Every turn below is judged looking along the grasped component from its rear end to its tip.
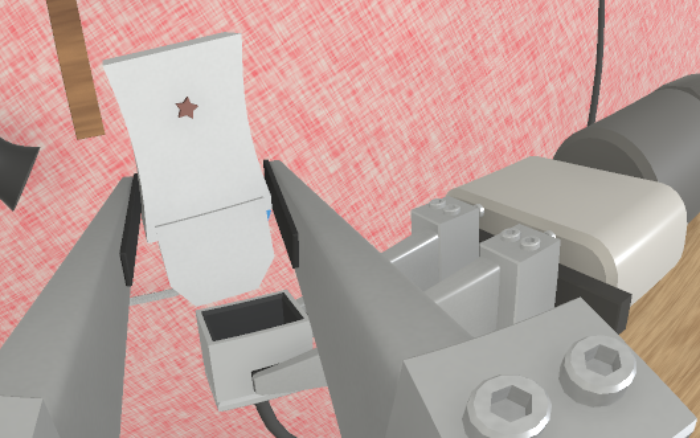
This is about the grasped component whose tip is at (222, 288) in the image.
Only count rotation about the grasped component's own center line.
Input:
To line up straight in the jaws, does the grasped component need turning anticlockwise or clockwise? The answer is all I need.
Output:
Clockwise

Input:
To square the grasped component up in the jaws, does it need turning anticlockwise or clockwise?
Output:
Clockwise
